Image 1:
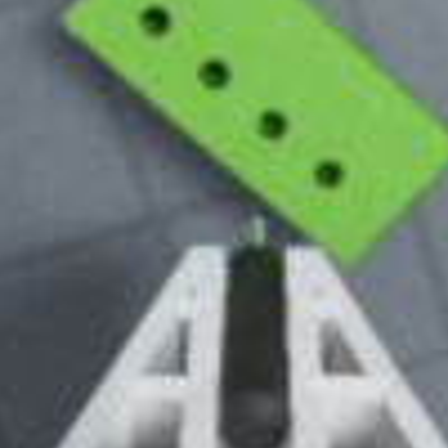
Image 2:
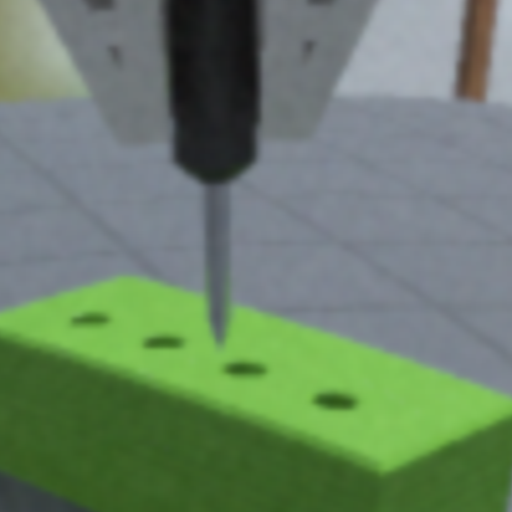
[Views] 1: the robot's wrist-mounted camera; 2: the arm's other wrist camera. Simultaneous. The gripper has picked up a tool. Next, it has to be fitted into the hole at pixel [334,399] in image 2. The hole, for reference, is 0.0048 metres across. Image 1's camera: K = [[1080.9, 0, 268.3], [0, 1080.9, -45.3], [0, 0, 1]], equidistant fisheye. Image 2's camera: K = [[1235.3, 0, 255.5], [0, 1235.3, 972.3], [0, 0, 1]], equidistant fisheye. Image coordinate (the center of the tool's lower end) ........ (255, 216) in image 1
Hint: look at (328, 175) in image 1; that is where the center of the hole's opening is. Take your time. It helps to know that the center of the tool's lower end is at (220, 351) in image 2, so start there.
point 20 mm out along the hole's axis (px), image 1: (347, 221)
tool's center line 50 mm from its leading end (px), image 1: (254, 386)
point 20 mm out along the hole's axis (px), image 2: (351, 211)
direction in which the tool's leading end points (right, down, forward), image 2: [0.01, 0.65, 0.76]
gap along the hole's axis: 6.3 mm
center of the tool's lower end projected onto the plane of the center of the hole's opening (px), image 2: (217, 410)
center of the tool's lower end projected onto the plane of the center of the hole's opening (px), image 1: (252, 202)
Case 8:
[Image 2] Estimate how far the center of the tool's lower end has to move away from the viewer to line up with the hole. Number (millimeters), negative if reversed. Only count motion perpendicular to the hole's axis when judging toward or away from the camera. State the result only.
5.0
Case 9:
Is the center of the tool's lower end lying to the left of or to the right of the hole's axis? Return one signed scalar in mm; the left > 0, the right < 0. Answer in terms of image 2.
11.3
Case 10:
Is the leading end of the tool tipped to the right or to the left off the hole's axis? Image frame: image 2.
right
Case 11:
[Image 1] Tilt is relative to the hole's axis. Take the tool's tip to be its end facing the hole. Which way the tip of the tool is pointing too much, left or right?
It points too much to the right.
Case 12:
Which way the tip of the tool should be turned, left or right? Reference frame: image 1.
It should be turned to the left.
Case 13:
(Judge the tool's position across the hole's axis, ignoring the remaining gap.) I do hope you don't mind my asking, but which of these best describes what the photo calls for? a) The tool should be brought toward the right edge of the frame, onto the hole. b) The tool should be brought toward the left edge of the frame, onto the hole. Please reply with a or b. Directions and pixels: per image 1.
a
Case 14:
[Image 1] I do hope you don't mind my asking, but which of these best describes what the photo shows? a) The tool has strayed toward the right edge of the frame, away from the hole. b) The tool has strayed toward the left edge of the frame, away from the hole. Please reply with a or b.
b
